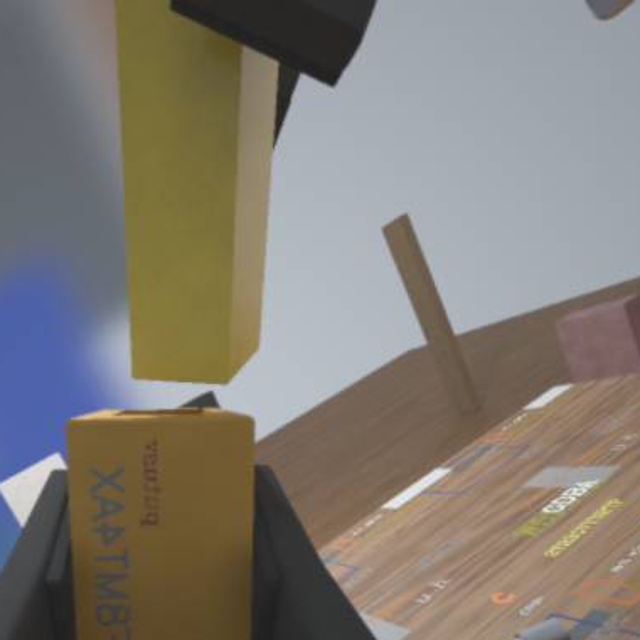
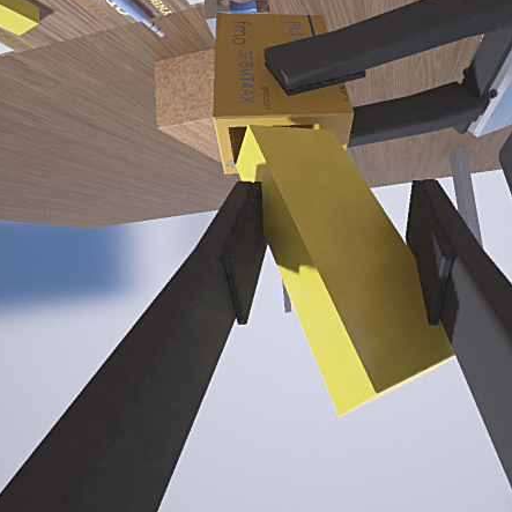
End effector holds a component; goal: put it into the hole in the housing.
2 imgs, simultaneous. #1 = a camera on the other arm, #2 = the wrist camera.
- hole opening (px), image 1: (163, 411)
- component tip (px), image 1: (202, 363)
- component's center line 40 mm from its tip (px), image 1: (206, 104)
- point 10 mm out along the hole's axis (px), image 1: (162, 360)
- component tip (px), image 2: (284, 146)
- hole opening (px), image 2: (276, 144)
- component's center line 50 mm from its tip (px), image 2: (350, 270)
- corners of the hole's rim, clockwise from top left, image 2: (227, 127), (320, 124), (317, 160), (234, 164)
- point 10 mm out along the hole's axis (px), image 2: (278, 164)
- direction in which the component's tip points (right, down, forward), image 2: [-0.42, -0.76, 0.50]
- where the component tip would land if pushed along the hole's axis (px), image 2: (282, 128)
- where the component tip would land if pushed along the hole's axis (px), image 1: (202, 411)
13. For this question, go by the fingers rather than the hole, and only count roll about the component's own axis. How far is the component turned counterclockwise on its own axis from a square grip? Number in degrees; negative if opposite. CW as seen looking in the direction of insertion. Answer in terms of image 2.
-27.1
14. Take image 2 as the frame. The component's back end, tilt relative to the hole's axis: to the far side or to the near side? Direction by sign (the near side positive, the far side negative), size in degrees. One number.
-1.5
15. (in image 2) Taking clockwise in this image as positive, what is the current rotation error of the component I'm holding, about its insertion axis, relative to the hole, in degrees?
+19.3°
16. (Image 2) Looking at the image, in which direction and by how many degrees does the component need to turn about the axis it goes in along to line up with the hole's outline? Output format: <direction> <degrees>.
counterclockwise 19.3
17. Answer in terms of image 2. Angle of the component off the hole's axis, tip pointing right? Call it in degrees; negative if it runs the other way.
-15.1
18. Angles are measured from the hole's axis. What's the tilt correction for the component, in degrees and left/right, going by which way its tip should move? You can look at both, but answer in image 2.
15.1° right
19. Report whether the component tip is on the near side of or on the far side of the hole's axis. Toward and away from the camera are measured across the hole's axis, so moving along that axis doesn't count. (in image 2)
near side
